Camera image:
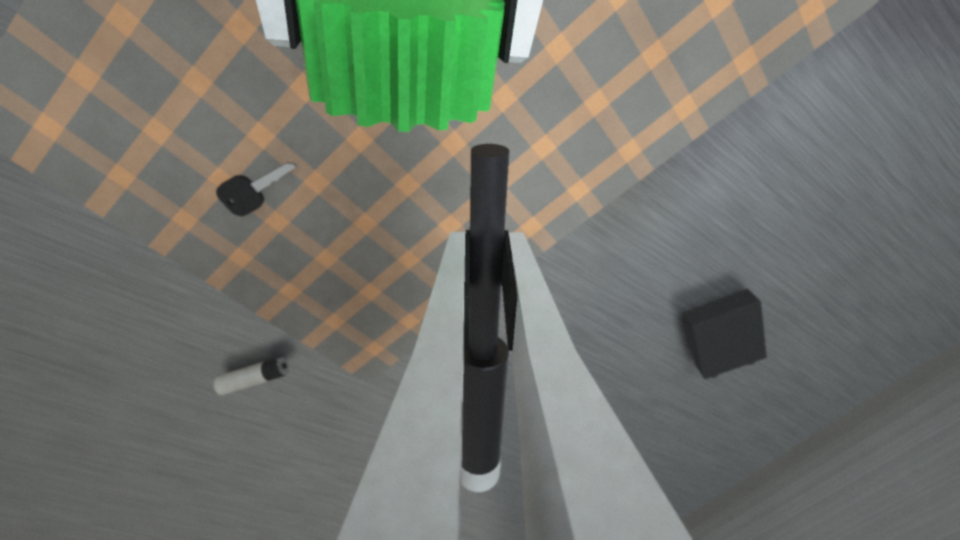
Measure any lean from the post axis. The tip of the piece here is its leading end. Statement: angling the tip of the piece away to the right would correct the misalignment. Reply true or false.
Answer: true
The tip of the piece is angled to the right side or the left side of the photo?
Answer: It is angled to the left side.
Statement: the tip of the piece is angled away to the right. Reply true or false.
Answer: false
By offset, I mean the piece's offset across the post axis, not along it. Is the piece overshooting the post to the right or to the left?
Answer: left
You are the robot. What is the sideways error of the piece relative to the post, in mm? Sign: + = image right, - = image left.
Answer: -18.8 mm
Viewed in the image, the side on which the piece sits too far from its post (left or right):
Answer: Left
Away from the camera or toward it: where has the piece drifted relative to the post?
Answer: Away from it
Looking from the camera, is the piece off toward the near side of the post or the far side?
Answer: Far side
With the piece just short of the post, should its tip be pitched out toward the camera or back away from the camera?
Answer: Out toward the camera
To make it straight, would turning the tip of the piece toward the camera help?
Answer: Yes
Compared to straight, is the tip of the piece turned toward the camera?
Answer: No
